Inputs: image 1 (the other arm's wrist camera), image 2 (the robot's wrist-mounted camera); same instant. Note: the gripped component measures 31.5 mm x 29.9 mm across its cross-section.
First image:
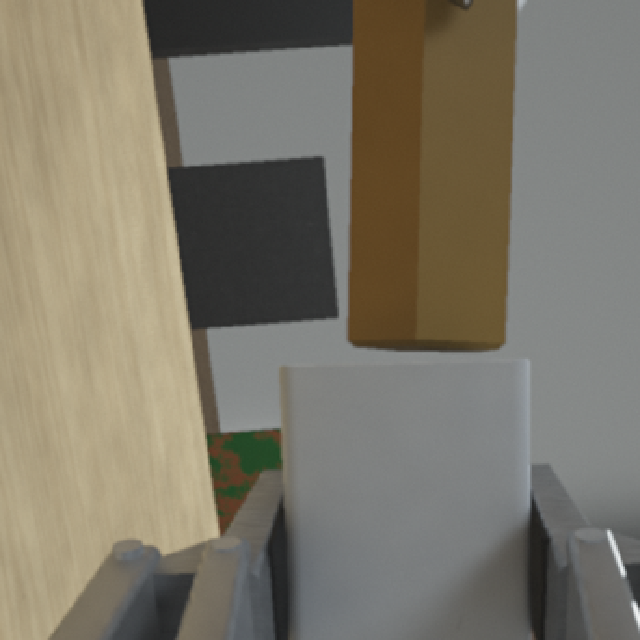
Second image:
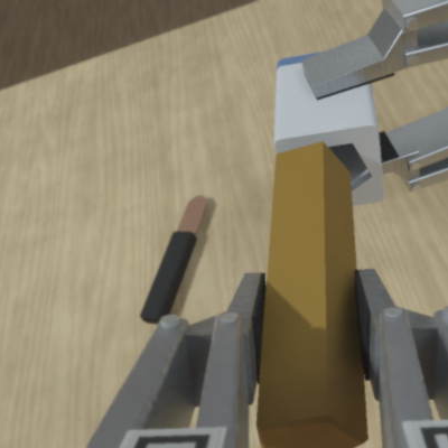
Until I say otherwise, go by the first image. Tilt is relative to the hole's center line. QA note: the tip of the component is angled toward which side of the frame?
Left
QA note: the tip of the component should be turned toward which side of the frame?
Right
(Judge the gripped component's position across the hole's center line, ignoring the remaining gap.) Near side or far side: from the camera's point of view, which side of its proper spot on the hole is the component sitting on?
Far side
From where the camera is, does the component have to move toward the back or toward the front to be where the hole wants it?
front
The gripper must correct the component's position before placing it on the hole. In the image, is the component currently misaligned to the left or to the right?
To the right
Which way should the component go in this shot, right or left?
It should go left.
